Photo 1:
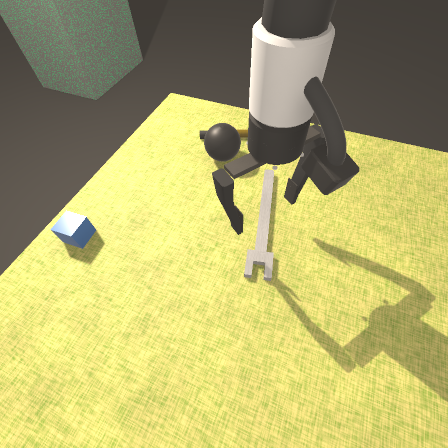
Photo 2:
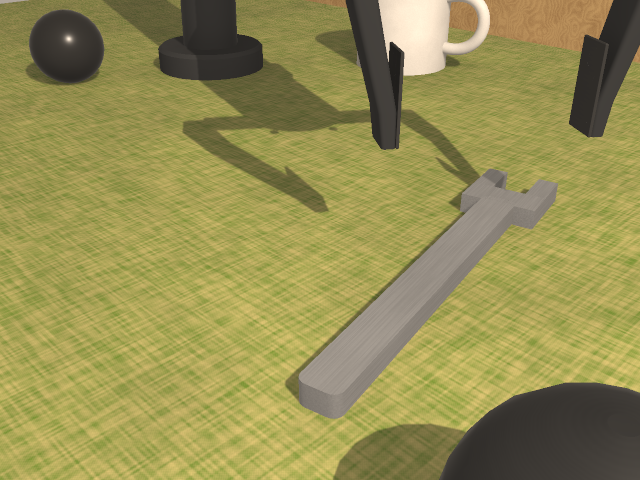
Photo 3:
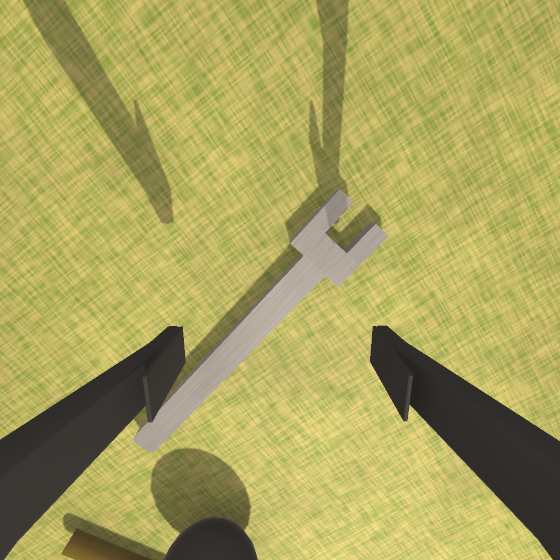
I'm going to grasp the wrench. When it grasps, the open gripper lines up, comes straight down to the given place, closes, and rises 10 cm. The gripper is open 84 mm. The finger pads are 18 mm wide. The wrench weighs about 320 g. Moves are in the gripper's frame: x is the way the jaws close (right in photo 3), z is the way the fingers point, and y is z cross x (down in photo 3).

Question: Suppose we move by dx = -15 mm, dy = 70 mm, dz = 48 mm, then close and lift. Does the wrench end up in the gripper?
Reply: No.

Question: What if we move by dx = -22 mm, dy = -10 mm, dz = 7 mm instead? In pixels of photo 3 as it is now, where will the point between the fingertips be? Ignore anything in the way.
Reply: (231, 318)

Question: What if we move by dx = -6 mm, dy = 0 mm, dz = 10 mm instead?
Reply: (265, 335)

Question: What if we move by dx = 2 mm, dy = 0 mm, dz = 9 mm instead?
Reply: (282, 335)

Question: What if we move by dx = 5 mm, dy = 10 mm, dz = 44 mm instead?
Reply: (287, 325)
